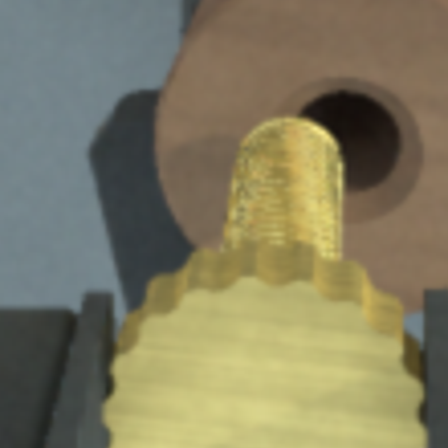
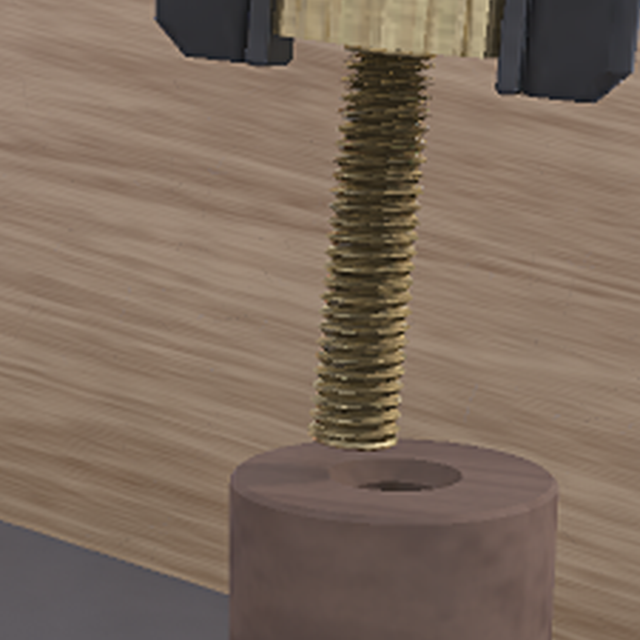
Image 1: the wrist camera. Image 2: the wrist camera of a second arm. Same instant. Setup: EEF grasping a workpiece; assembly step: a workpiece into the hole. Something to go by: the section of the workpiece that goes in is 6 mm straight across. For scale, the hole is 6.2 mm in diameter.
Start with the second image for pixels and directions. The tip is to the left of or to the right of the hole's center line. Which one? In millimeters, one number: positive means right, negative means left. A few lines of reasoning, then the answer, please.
Tip at [352, 439], hole at [394, 474]
Gap along the axis ≈ 2.1 mm
Pushed straight in, it lands at [352, 471]
Its miss has a component of 42.8 px left
Scale that way ≈ 15.33 px/mm
Offset = 42.8 / 15.33 = 2.8 mm
=> -2.8
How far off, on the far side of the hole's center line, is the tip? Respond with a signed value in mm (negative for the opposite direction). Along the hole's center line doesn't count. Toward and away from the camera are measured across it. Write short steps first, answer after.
The second image: tip at [352, 439], hole at [394, 474]
The first image: tip at [288, 165], hole at [343, 151]
Let g be the gap along the axis, d the offset away from the second image's camera, and s the offset to the right in the second image
s ≈ -2.8 mm
In the second image it looks 2.2 mm out along the axis: 0.97 g + 0.24 d = 2.2
In the first image it looks 1.5 mm out along the axis: 0.39 g - 0.83 d - 0.4 s = 1.5
Solving: g = 2.1 mm, d = 0.5 mm
=> 0.5
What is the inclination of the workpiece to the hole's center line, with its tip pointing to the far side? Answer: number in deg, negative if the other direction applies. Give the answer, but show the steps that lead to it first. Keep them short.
If it were straight, the workpiece would be seen about 77° from end-on
It's seen about 76° from end-on
Its rear end leans 77 - 76 = 1° to the near side, so its tip points to the far side
=> 1
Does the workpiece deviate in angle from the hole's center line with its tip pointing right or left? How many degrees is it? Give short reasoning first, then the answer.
Tip at [352, 439]
20 mm back along its center line: [382, 128]
If it were straight, that would be at [359, 126]
The difference has a component of 23.6 px right
At about 16.06 px/mm, that's 23.6 / 16.06 = 1.5 mm
Its rear end leans asin(1.5 / 20) = 4° that way, so its tip points left
=> 4° left
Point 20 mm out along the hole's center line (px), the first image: [305, 310]
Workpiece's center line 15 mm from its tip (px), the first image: [277, 285]
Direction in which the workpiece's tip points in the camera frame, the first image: [0.04, -0.30, 0.95]
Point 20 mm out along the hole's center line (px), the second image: [403, 162]
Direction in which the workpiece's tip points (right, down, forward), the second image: [-0.10, 0.96, 0.26]
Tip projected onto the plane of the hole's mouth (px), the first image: [293, 150]
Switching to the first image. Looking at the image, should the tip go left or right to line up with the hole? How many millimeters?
2.7 mm right
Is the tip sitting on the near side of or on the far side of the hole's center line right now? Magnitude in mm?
0.8 mm to the far side
